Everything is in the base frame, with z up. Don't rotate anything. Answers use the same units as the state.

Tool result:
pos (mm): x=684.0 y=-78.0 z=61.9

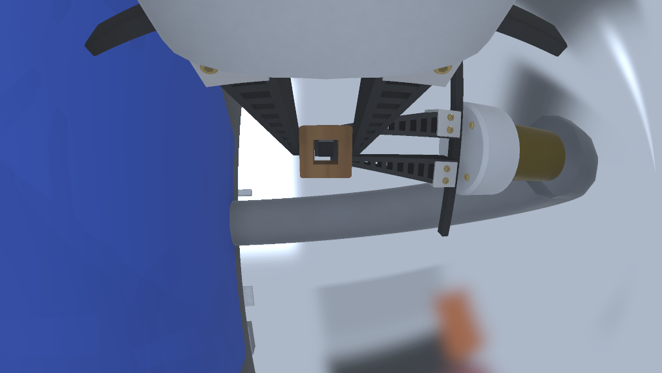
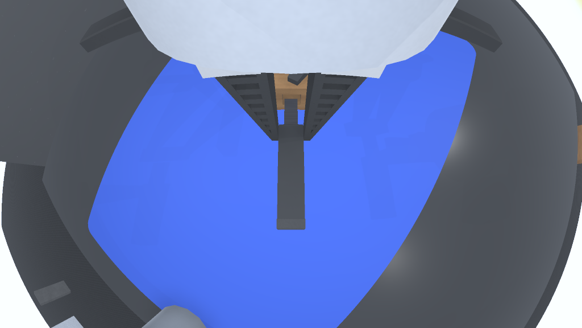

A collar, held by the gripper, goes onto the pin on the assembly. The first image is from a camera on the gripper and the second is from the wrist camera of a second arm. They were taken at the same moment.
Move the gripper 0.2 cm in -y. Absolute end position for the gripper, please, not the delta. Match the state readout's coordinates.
x=684.0 y=-80.0 z=61.9
